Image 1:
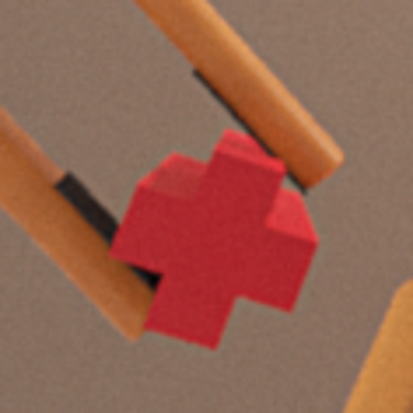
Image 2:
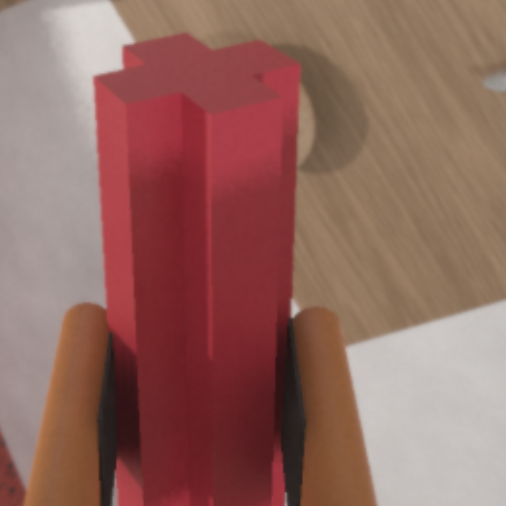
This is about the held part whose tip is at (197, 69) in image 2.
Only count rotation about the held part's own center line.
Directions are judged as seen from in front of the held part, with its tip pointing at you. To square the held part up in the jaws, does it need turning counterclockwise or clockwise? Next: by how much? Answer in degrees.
clockwise, 29°

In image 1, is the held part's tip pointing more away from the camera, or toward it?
toward

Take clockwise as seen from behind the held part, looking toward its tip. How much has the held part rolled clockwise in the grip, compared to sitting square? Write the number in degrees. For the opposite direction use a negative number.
29

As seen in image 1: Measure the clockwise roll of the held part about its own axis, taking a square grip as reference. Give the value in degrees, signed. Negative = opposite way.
-29
